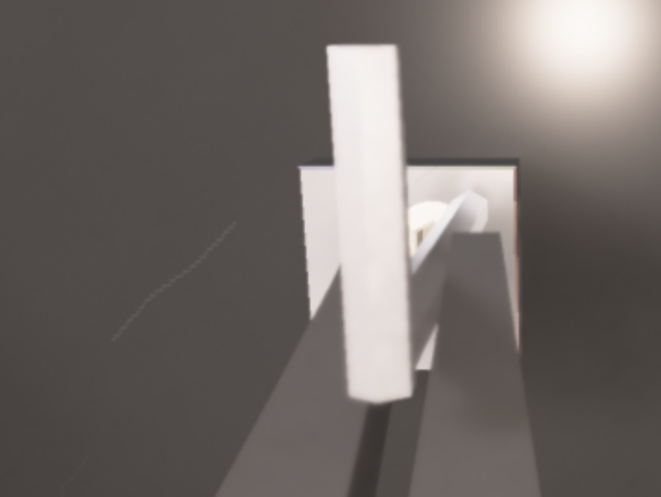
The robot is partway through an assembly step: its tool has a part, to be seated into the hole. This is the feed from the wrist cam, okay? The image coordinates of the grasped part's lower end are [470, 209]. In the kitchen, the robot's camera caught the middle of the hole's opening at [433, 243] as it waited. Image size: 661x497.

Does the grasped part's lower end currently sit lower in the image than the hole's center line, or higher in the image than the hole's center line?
Higher

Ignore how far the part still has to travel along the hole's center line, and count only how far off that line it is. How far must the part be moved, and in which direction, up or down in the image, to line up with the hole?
6 mm down

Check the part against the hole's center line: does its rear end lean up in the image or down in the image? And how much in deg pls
0 deg

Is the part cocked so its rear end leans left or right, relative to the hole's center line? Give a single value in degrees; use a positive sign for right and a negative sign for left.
0
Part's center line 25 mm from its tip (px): [451, 240]
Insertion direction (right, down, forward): [0.00, -0.26, 0.96]
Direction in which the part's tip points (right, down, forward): [0.00, -0.26, 0.96]
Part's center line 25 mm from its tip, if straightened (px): [451, 240]
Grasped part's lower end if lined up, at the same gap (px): [431, 245]
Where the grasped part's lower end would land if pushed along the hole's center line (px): [471, 207]
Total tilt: 0 deg
